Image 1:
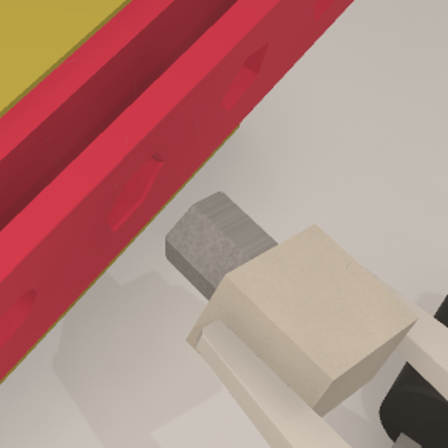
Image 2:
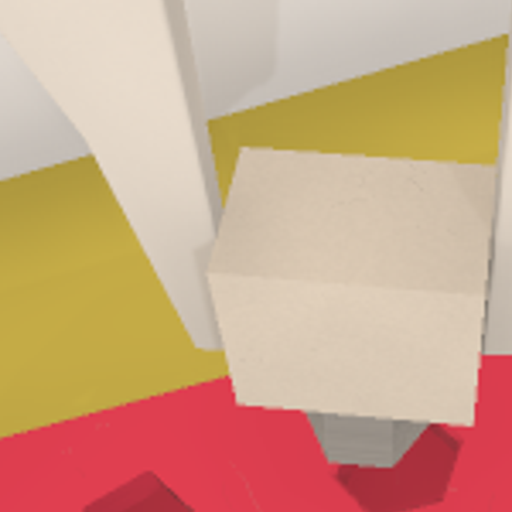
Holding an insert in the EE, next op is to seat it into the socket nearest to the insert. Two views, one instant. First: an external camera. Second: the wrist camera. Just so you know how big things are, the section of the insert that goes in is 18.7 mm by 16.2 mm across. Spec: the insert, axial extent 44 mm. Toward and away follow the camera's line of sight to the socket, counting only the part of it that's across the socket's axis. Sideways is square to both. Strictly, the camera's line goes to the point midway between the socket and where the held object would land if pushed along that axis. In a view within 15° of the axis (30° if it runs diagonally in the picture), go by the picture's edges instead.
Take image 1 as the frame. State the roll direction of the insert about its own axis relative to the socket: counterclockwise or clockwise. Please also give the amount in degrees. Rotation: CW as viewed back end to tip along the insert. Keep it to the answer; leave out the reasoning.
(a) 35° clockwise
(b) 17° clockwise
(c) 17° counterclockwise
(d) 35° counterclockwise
b
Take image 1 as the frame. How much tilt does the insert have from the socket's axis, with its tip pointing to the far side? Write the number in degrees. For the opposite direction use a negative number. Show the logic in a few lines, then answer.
If it were straight, the insert would be seen about 79° from end-on
It's seen about 73° from end-on
Its back end leans 79 - 73 = 6° to the near side, so its tip points to the far side
So: 6
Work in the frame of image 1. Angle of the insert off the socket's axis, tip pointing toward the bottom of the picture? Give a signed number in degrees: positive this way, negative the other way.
-9
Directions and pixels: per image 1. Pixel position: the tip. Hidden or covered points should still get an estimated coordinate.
(191, 223)
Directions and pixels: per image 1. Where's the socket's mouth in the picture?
(134, 192)
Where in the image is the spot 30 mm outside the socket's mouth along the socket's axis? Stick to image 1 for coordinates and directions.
(252, 275)
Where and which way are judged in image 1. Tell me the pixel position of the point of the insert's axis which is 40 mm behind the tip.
(336, 363)
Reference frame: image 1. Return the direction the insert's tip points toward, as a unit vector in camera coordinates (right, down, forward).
[-0.63, -0.60, 0.50]
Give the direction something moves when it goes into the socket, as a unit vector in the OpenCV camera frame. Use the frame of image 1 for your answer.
[-0.76, -0.51, 0.40]
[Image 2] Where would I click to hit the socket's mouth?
(396, 457)
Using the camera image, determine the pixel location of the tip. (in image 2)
(367, 420)
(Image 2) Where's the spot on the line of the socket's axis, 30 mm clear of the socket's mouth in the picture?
(353, 355)
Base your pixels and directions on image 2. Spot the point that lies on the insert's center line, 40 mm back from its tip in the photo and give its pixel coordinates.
(358, 242)
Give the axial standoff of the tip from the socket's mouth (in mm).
13.6 mm
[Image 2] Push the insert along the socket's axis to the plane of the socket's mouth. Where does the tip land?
(385, 461)
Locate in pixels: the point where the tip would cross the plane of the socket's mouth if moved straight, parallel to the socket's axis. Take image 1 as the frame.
(139, 186)
